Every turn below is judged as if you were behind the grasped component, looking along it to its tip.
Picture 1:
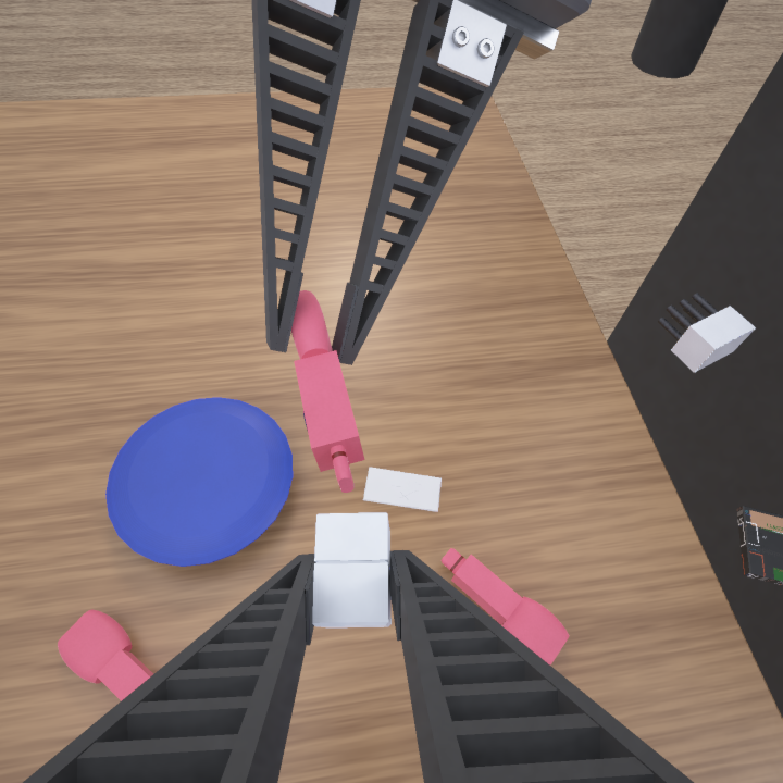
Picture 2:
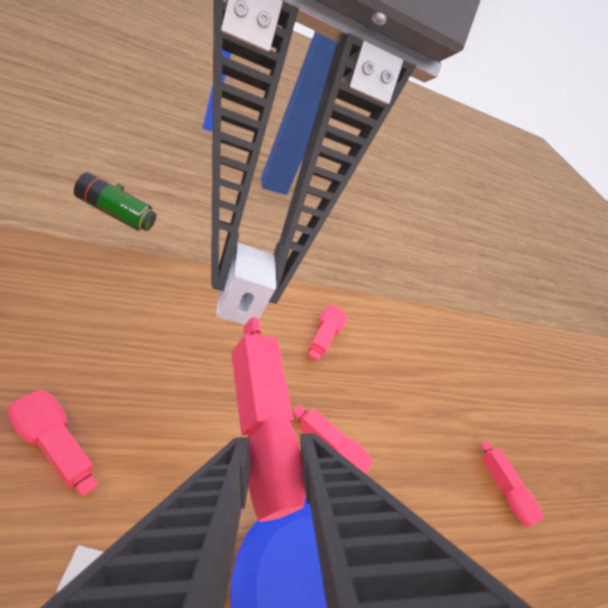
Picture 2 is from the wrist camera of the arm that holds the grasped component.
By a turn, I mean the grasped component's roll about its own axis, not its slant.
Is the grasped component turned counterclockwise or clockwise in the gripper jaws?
clockwise
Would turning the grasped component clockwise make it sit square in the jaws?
no
